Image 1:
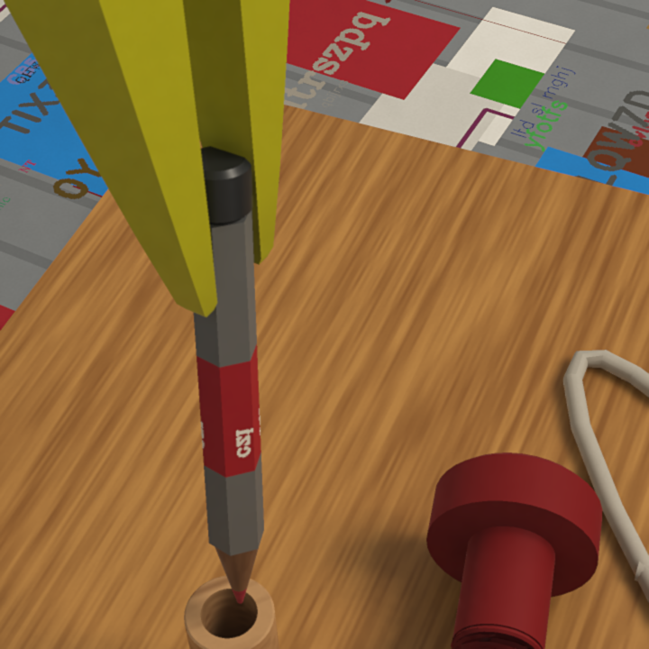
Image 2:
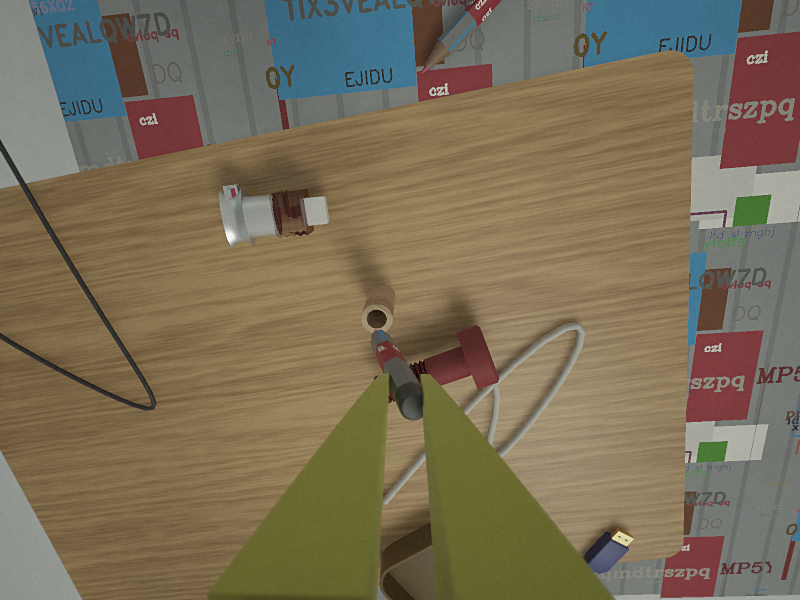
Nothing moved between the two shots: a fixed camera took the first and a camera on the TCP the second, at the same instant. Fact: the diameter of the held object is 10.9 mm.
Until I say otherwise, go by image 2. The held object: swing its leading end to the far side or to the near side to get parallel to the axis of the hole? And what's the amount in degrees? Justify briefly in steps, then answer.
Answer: Leading end at [375, 330]
50 mm back along its center line: [391, 361]
If it were straight, that would be at [366, 373]
The difference has a component of 15.9 px to the near side
At about 2.03 px/mm, that's 15.9 / 2.03 = 7.8 mm
Its rear end leans asin(7.8 / 50) = 9° that way, so its leading end points to the far side
Final answer: near side, 9°

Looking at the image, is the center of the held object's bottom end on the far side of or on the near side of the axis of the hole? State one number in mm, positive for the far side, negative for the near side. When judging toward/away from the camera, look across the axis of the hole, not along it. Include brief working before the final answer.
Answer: Image 2: leading end at [375, 330], hole at [376, 319]
Image 1: leading end at [240, 601], hole at [229, 613]
Let g be the gap along the axis, d the offset away from image 2's camera, and s the offset to the right in image 2
s ≈ 0.6 mm
In image 2 it looks 6.2 mm out along the axis: 0.37 g + 0.93 d = 6.2
In image 1 it looks 1.8 mm out along the axis: 0.52 g - 0.72 d + 0.47 s = 1.8
Solving: g = 7.8 mm, d = 3.5 mm
Final answer: +3.5
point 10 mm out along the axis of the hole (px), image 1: [224, 586]
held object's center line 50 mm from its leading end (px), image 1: [229, 394]
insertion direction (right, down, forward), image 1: [0.04, 0.67, 0.74]
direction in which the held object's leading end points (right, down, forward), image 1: [0.01, 0.83, 0.55]
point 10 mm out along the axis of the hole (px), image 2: [375, 325]
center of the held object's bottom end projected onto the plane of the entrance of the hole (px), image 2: [376, 325]
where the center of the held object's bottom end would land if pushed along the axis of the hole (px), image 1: [243, 622]
